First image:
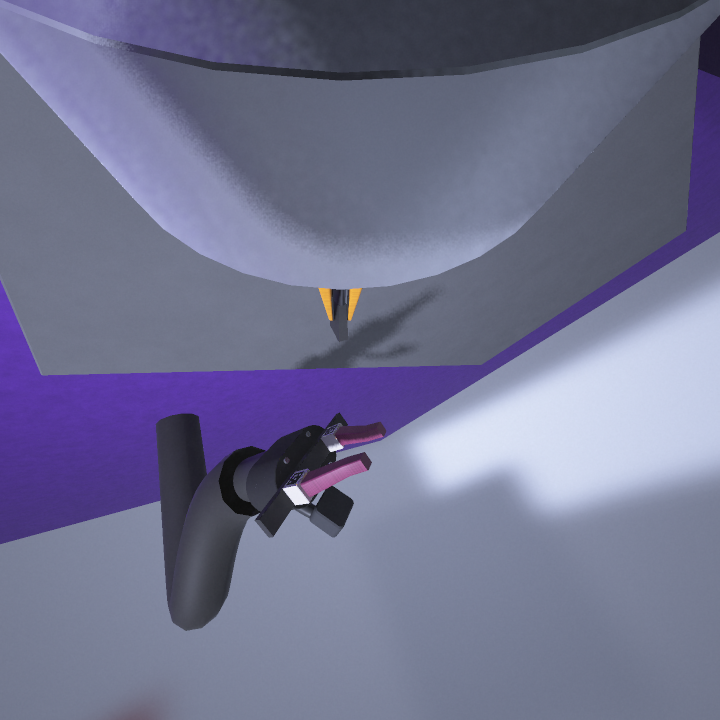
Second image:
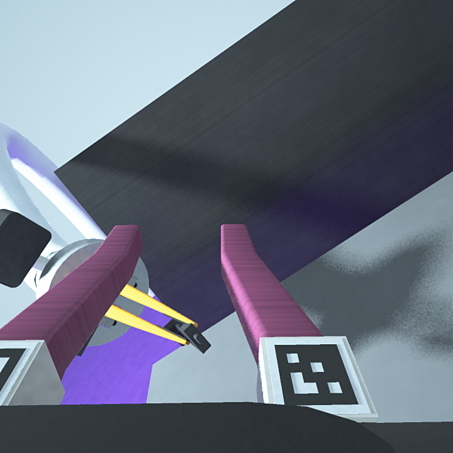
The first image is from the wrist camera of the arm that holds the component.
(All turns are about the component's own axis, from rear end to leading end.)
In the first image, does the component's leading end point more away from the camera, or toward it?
away

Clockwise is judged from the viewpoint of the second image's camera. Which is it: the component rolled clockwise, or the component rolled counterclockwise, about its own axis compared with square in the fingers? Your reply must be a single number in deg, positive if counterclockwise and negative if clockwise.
-21
